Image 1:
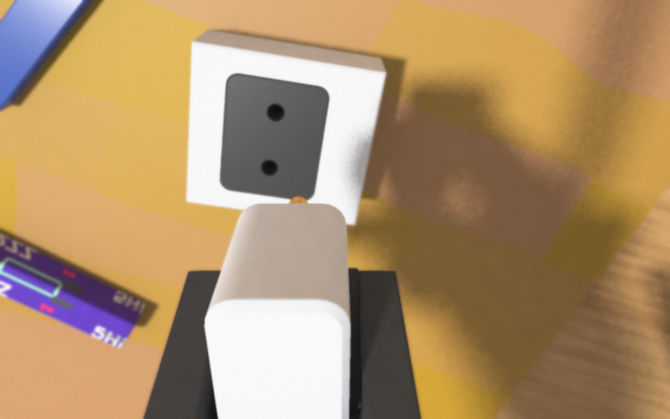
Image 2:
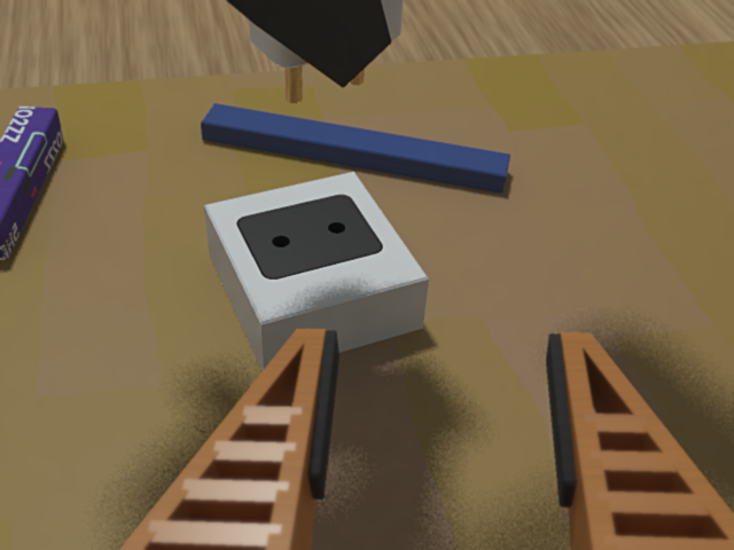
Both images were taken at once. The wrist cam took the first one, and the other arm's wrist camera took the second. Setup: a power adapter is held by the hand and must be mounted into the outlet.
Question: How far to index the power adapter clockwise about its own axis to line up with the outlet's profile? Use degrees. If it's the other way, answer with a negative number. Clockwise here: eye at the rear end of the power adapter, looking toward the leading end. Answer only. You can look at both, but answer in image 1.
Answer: 9

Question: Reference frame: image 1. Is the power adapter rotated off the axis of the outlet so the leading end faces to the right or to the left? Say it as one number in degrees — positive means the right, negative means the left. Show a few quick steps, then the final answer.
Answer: Leading end at [300, 242]
30 mm back along its center line: [289, 332]
If it were straight, that would be at [289, 332]
The difference has a component of 0.0 px to the left
At about 5.78 px/mm, that's 0.0 / 5.78 = 0.0 mm
Its rear end leans asin(0.0 / 30) = 0° that way
=> 0

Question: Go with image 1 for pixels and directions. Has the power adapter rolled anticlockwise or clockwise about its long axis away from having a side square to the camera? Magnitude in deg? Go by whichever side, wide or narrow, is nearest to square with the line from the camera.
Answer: Anticlockwise, 7°
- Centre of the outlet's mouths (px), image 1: [272, 140]
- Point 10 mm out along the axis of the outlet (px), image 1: [269, 152]
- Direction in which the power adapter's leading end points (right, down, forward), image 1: [0.00, -0.46, 0.89]
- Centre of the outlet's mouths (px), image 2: [309, 234]
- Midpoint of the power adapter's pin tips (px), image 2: [325, 91]
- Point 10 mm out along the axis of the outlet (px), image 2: [309, 210]
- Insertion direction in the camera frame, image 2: [-0.04, 0.73, 0.68]
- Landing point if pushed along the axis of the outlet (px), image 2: [323, 258]
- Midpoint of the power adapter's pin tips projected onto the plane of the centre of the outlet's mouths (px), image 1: [310, 146]

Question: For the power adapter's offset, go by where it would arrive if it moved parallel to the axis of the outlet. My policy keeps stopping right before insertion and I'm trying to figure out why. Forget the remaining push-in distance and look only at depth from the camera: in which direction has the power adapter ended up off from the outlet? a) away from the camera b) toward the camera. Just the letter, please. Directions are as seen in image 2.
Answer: b

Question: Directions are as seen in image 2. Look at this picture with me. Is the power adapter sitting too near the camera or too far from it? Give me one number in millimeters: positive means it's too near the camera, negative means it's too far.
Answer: +11.6 mm
